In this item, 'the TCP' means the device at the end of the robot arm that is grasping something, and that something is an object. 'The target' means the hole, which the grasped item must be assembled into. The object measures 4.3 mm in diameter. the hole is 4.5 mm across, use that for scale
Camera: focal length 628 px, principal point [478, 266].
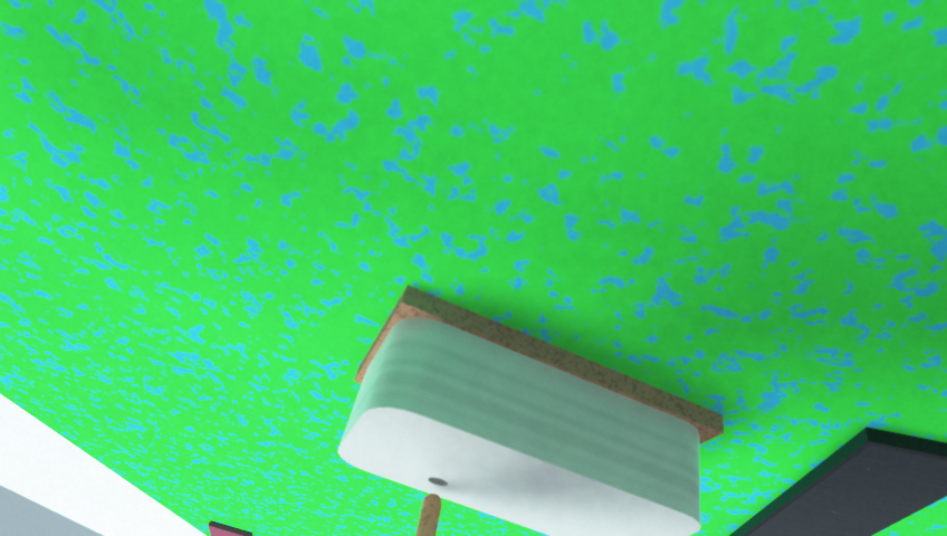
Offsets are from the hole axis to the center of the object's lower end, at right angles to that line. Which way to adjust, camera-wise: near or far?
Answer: Near.
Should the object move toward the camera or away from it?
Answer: toward
